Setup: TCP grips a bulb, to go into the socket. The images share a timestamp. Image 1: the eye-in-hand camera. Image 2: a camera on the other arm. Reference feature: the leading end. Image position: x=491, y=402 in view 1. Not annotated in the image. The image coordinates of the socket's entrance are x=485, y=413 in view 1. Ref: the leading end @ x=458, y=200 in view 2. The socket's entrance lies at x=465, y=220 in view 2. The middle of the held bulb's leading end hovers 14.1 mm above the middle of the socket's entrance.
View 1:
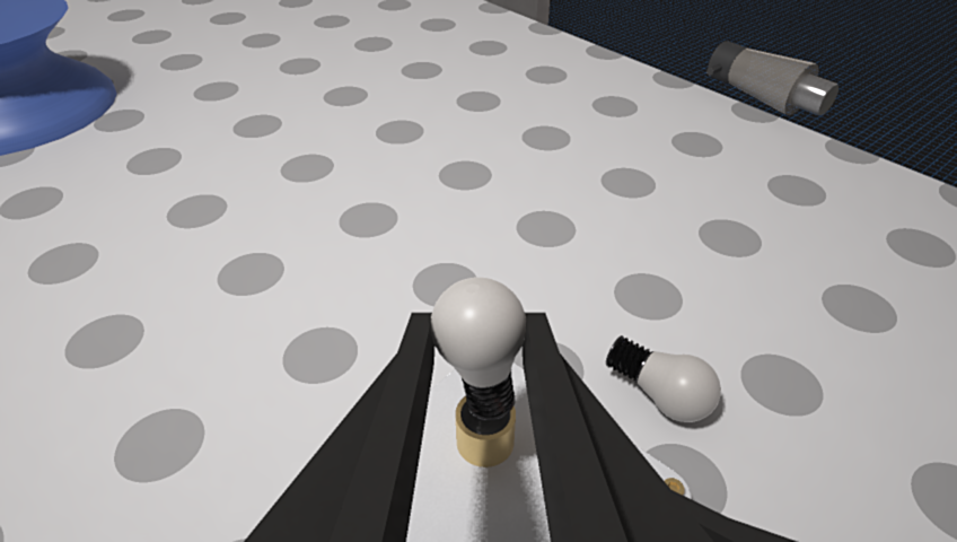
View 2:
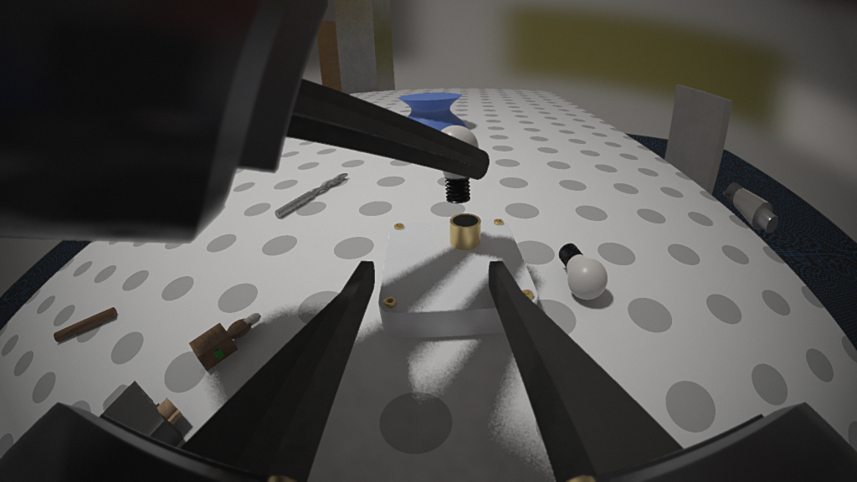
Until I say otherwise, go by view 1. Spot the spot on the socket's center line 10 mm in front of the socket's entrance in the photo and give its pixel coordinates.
x=485, y=390
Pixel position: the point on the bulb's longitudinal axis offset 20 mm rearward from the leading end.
x=481, y=342
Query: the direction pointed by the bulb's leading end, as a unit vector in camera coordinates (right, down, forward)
[0.12, 0.79, 0.60]
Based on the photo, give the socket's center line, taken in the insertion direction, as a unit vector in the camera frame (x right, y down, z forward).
[0.00, 0.75, 0.66]
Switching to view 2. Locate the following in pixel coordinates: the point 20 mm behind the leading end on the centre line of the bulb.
x=456, y=159
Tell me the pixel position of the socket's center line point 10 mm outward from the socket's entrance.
x=465, y=202
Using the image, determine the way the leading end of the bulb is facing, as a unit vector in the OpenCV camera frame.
[0.07, 0.92, 0.39]
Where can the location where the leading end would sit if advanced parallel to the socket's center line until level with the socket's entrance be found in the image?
x=458, y=225
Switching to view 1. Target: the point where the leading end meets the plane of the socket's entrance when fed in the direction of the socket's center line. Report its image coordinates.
x=490, y=435
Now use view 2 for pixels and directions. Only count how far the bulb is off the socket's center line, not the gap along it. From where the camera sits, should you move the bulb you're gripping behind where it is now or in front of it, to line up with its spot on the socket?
Behind
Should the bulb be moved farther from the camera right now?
Yes
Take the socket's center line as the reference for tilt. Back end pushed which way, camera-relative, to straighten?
Toward the camera.
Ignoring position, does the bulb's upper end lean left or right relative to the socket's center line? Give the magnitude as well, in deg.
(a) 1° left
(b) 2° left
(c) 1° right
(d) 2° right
b
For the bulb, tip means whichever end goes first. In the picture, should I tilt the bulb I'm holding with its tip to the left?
Yes
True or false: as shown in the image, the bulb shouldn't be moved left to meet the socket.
True
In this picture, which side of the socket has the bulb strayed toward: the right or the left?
It has strayed toward the left.
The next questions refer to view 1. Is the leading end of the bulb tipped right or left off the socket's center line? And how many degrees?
7° right
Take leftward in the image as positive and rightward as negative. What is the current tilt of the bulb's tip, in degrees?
-7°
